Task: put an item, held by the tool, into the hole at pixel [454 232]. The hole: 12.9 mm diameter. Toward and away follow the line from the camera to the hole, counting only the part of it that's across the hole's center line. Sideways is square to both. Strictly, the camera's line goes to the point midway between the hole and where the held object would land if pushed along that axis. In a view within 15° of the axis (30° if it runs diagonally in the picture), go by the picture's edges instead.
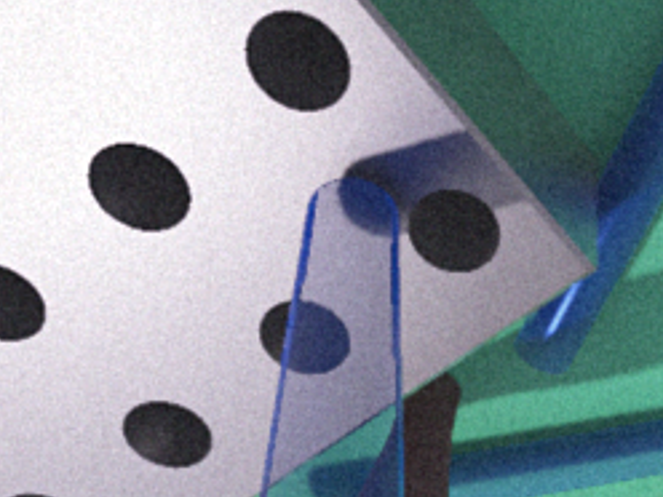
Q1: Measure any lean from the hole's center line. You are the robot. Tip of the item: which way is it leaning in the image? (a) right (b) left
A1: b
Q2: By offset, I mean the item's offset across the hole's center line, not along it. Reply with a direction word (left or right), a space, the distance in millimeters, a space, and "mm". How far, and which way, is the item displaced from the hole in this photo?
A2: left 12.9 mm
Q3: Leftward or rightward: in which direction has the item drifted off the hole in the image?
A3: Leftward
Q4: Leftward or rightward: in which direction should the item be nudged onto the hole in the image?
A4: Rightward
